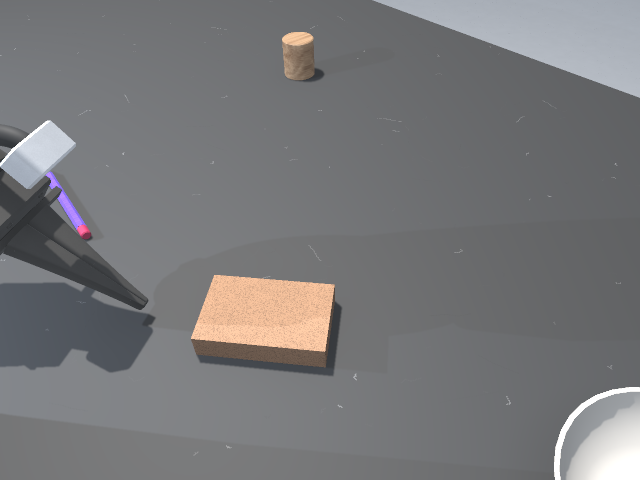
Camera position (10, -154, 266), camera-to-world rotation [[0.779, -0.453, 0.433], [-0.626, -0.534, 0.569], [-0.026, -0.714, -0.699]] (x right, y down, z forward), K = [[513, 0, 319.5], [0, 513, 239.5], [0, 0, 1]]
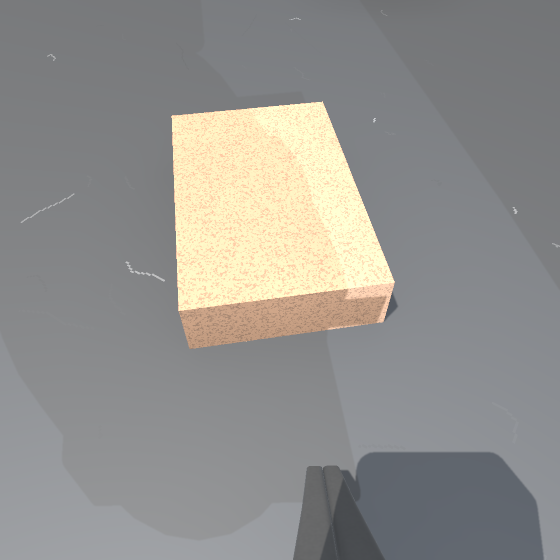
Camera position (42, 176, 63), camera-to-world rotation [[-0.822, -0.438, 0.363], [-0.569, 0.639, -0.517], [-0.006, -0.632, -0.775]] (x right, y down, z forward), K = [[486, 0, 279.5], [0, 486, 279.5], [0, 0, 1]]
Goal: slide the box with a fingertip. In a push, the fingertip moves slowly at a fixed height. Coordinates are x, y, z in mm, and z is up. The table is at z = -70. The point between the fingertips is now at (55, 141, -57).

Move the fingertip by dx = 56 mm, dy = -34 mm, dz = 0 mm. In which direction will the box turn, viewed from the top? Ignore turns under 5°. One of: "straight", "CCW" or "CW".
CW

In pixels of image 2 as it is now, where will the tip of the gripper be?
(229, 286)

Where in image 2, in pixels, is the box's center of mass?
(265, 207)

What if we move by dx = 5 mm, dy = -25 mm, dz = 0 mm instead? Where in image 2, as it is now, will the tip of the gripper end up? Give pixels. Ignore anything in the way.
(355, 390)
